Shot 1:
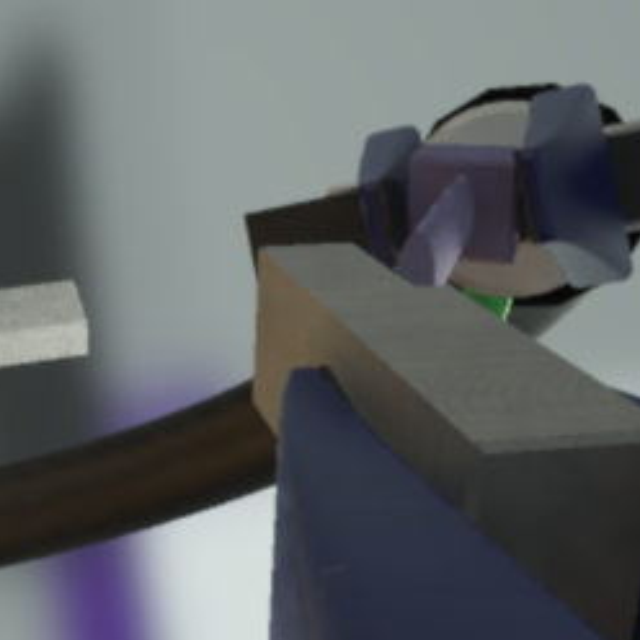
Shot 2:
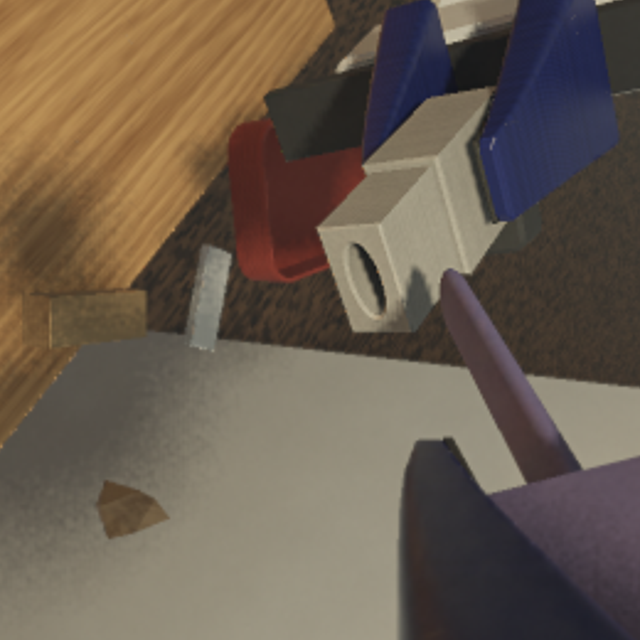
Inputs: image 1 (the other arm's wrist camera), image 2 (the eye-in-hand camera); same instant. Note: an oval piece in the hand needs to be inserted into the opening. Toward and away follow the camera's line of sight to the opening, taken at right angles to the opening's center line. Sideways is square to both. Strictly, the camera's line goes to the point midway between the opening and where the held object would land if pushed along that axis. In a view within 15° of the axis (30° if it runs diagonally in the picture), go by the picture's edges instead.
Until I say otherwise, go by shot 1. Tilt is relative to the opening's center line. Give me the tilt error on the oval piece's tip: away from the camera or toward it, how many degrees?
Toward the camera, 29°
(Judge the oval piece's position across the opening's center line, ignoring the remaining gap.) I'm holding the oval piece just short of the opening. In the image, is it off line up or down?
up
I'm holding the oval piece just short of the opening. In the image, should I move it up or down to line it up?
down
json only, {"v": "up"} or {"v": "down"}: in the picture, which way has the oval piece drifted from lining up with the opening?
{"v": "up"}
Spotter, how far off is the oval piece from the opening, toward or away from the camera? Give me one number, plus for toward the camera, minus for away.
-11.3 mm
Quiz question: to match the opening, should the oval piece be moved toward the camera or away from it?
Toward it
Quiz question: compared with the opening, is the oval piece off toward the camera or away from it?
Away from it
